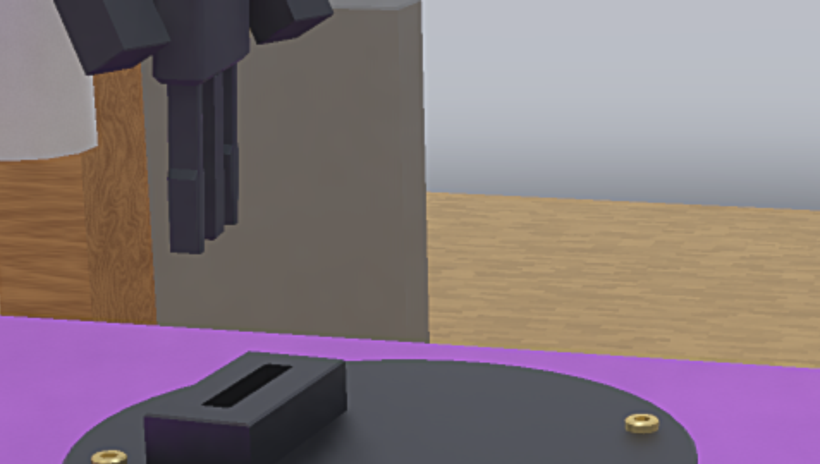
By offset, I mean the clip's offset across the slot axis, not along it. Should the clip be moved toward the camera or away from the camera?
away from the camera

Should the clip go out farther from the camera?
Yes

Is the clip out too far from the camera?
No

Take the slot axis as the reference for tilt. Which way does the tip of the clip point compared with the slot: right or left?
Left

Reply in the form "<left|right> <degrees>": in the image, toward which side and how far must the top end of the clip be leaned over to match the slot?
left 2

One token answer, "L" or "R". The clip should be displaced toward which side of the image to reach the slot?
R

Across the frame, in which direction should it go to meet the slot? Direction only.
right
